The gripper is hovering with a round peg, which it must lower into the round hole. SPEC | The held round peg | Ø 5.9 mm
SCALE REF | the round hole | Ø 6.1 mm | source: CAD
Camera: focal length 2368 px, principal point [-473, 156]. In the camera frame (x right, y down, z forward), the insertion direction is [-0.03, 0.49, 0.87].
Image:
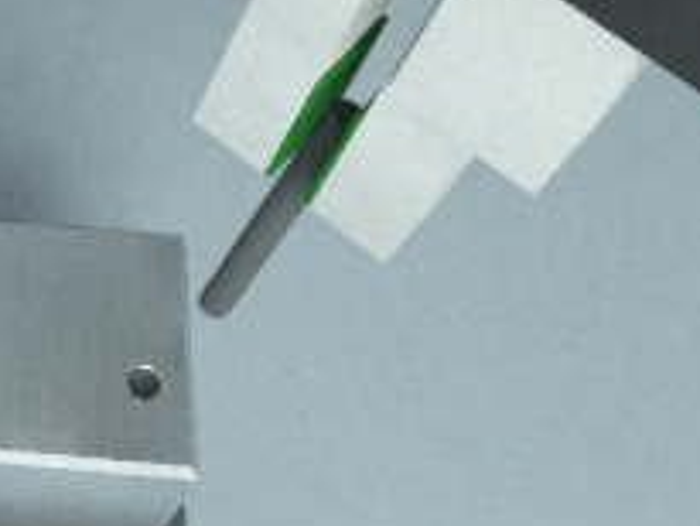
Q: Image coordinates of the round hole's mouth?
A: [143, 383]
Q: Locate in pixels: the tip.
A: [213, 304]
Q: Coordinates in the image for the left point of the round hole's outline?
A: [126, 382]
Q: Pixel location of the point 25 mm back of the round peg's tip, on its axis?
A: [258, 240]
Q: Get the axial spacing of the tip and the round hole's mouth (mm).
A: 10 mm
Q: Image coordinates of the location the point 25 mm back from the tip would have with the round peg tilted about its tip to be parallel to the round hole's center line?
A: [256, 238]
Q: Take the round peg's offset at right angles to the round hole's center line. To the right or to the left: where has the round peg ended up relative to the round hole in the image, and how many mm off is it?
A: To the right, 11 mm
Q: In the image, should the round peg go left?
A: Yes
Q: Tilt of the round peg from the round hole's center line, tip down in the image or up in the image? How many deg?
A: up, 1°
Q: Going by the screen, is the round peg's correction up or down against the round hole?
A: The correction is down on the screen.
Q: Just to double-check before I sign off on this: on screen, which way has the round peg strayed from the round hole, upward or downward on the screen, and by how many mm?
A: Upward, 10 mm
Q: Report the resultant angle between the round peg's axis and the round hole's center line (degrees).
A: 1°
